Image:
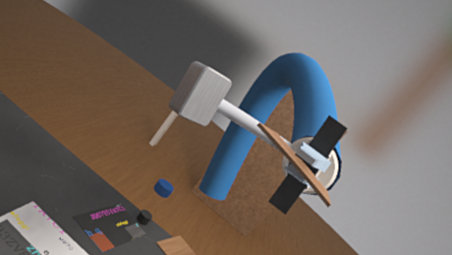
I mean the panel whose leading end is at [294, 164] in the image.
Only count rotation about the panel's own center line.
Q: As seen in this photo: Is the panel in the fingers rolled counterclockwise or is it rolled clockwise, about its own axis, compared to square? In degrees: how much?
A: 13 degrees clockwise
